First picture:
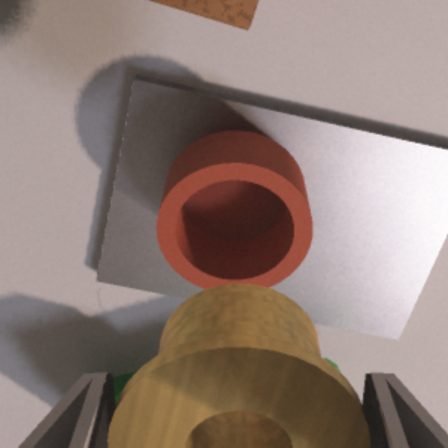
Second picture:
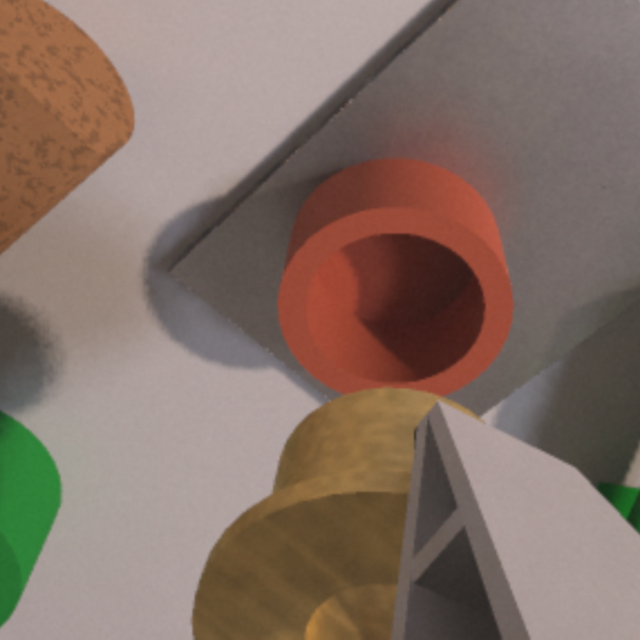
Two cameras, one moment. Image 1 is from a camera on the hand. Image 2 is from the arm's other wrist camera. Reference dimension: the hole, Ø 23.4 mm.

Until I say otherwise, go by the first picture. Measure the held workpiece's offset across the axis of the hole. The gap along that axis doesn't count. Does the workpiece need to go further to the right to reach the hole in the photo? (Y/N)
N
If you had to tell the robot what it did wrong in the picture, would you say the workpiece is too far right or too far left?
I'd say it's too far right.
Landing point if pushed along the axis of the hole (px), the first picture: (239, 228)
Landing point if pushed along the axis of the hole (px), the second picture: (394, 303)
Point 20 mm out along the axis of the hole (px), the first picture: (233, 306)
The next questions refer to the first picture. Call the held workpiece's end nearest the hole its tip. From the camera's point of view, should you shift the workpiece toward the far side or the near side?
The far side
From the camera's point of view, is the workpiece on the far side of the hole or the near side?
The near side
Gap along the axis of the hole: 29.6 mm
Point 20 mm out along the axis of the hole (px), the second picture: (396, 423)
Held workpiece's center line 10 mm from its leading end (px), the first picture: (239, 408)
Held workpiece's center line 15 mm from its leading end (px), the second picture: (387, 630)
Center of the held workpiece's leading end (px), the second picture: (395, 485)
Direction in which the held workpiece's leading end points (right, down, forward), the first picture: [0.01, -0.32, 0.95]
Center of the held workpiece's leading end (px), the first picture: (239, 349)
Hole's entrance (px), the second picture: (395, 311)
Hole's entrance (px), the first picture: (234, 231)
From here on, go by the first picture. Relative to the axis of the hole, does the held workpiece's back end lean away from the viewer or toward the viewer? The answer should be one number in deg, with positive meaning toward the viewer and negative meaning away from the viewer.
3
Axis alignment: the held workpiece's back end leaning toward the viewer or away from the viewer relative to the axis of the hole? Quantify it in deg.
Toward, 3°
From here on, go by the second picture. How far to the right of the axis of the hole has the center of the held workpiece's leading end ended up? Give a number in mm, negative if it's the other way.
-0.1
